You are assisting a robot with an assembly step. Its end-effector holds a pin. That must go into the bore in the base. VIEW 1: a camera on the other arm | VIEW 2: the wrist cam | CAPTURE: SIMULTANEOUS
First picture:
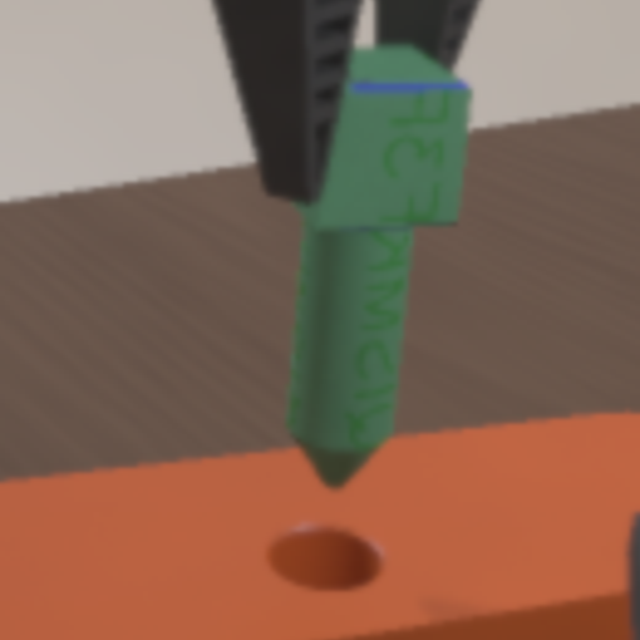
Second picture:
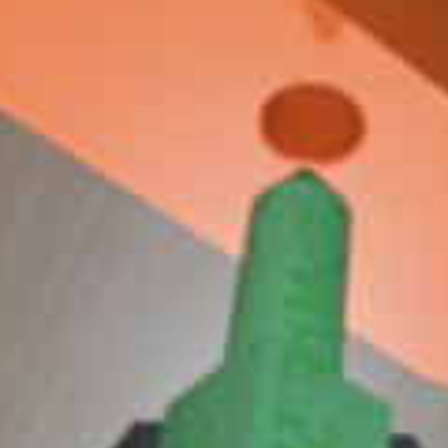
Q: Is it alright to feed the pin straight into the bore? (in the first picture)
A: Yes. It's lined up and straight, so push it straight in.

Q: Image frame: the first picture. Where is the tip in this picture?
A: (334, 483)

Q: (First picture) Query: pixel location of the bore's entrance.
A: (325, 556)

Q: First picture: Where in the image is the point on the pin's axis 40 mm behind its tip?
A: (366, 142)

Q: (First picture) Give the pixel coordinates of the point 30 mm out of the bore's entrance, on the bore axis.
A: (349, 311)

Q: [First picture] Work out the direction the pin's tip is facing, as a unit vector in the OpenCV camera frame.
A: [-0.10, 0.97, 0.24]

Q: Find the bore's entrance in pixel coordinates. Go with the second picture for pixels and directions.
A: (312, 126)

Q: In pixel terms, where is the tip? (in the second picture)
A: (306, 175)

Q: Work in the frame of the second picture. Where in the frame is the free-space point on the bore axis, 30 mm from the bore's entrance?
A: (290, 307)

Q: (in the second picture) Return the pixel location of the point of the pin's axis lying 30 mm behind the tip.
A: (281, 377)

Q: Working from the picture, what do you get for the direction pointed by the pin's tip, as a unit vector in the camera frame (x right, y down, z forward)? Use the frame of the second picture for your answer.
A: [0.04, -0.60, 0.80]

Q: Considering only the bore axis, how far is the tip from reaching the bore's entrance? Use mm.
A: 9.3 mm

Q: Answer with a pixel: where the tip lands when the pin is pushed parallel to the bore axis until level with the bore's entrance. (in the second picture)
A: (312, 125)

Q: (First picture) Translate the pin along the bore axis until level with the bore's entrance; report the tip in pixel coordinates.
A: (327, 556)
